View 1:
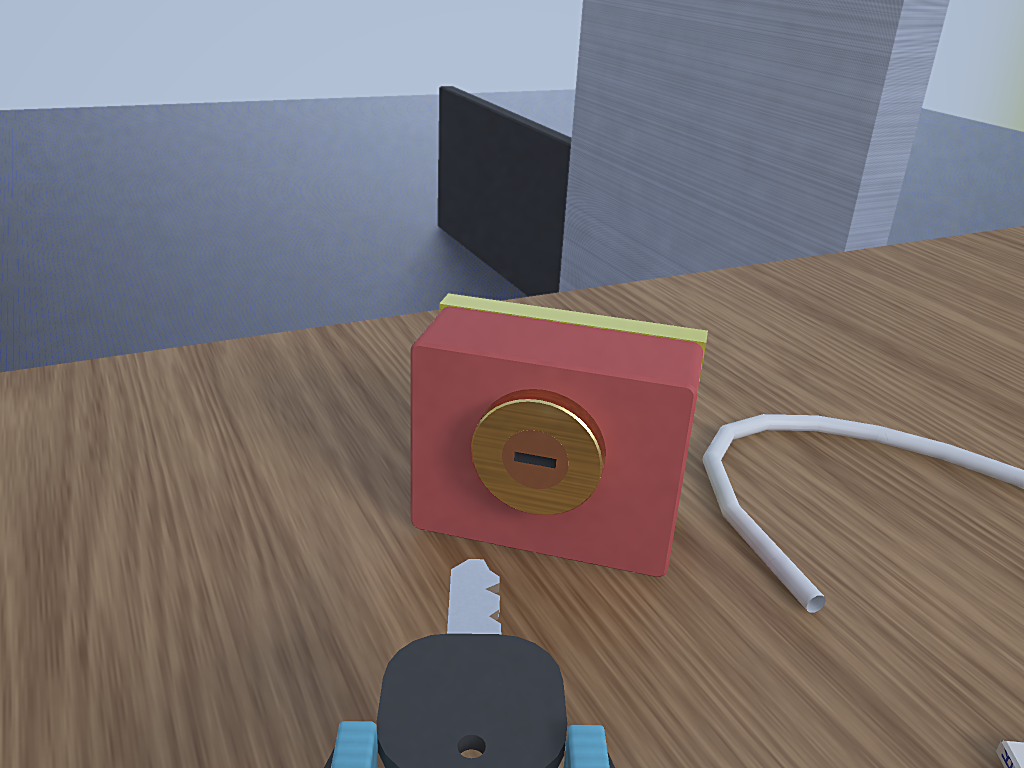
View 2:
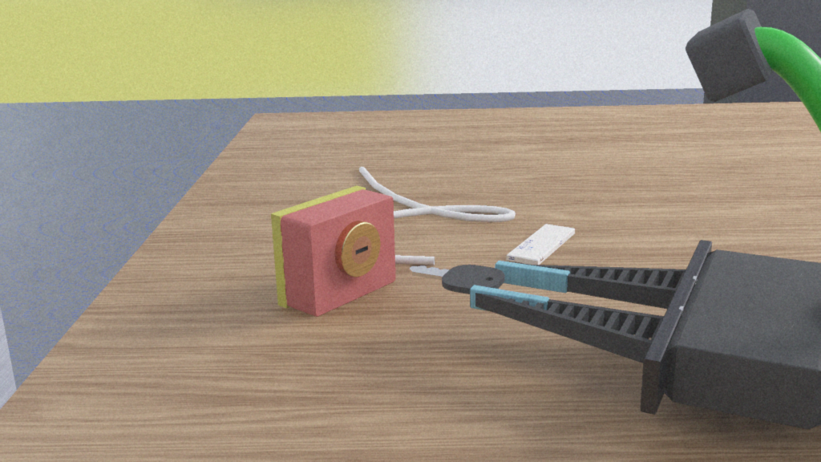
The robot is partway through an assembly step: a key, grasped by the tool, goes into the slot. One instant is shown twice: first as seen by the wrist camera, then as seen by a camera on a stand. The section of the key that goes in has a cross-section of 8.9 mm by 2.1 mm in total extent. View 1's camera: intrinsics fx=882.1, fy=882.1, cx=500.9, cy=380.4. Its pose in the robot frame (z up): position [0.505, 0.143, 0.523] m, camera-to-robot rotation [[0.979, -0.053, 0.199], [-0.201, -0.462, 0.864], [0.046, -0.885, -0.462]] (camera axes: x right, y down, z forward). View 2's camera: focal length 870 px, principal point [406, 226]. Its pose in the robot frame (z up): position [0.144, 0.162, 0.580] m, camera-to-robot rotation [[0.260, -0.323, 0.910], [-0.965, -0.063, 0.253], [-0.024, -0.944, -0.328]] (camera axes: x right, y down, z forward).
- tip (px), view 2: [410, 269]

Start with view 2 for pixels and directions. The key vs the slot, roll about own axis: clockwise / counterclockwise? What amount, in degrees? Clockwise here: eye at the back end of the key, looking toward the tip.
counterclockwise, 0.8°

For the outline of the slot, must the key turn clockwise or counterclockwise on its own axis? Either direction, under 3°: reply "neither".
neither

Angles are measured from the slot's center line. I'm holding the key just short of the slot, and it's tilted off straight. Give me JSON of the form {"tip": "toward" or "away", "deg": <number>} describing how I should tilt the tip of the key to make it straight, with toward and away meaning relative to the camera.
{"tip": "away", "deg": 13.4}

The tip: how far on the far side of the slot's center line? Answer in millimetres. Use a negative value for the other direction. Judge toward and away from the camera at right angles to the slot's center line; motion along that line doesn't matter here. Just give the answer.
-2
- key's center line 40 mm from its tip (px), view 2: [486, 281]
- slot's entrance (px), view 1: [535, 459]
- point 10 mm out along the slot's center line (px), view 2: [375, 254]
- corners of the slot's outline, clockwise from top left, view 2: [355, 250], [367, 245], [368, 249], [355, 254]
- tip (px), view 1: [476, 563]
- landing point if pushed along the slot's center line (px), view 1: [522, 461]

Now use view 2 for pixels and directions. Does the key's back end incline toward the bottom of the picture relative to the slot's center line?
no

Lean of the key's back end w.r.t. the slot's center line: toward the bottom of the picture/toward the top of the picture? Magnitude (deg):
up, 7.2°
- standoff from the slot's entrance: 36 mm
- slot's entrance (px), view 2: [361, 250]
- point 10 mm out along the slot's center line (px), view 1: [524, 484]
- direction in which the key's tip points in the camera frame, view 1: [-0.01, -0.46, 0.89]
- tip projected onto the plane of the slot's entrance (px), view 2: [358, 253]
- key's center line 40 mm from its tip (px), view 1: [471, 743]
